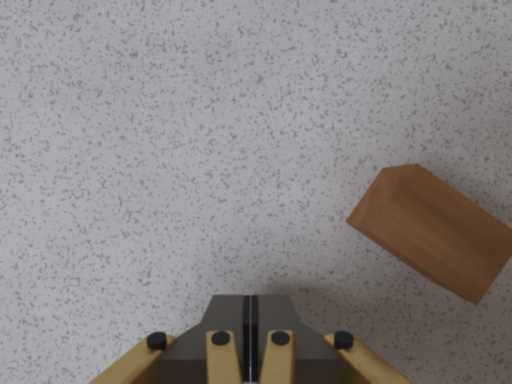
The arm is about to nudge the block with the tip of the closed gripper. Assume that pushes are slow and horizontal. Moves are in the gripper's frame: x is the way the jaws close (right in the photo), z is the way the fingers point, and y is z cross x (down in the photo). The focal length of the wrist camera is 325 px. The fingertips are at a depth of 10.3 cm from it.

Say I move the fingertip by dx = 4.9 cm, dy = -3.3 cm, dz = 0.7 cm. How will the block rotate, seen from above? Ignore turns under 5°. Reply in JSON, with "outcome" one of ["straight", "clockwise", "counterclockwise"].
{"outcome": "clockwise"}
